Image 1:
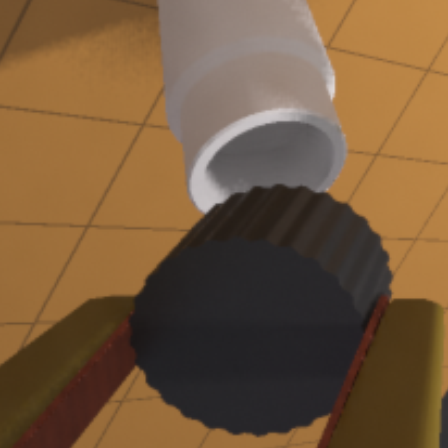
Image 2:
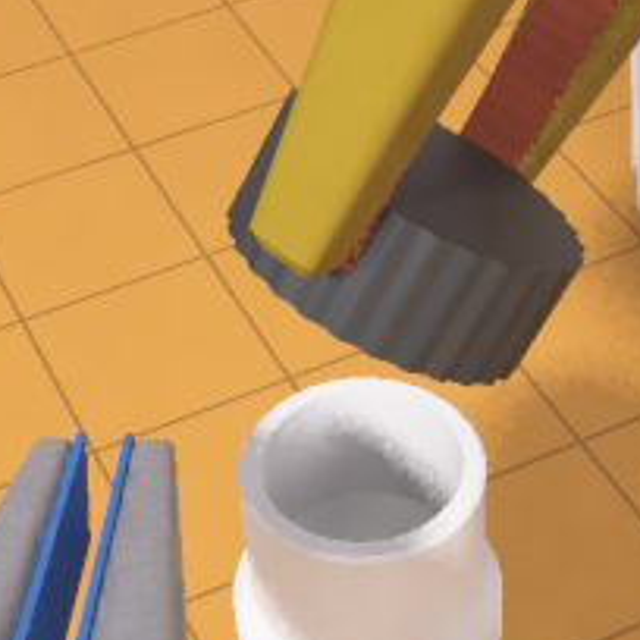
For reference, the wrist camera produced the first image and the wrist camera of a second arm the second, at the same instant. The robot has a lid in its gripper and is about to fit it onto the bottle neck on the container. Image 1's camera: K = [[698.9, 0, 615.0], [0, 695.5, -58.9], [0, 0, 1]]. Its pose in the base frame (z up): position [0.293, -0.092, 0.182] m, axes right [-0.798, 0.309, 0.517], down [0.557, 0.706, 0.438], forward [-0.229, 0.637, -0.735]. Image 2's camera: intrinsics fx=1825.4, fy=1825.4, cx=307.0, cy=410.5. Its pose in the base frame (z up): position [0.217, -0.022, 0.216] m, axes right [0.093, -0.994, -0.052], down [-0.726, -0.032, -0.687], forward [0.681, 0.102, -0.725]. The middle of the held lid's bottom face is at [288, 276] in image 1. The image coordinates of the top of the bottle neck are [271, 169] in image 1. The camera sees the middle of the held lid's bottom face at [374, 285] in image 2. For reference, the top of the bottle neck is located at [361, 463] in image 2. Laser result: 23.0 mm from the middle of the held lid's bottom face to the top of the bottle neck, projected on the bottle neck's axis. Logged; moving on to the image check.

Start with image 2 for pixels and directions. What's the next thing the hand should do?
Swing the lid's back end 30° left and 18° closer to the camera, pivoting on its leading end. Move the lid 1.8 mm left. Then slide it straight on.
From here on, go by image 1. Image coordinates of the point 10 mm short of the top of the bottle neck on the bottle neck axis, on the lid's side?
[281, 213]
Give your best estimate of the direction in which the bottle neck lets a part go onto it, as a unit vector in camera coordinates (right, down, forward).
[-0.52, -0.44, 0.74]
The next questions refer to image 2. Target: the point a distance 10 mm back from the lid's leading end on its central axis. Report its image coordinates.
[429, 189]
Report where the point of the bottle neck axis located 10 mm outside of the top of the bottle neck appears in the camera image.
[358, 390]
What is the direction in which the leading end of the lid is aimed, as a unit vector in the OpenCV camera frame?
[-0.45, 0.78, 0.43]
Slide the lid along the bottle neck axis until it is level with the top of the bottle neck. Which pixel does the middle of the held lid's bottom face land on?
[380, 462]
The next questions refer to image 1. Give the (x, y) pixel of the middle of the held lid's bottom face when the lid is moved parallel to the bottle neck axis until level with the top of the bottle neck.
[264, 164]
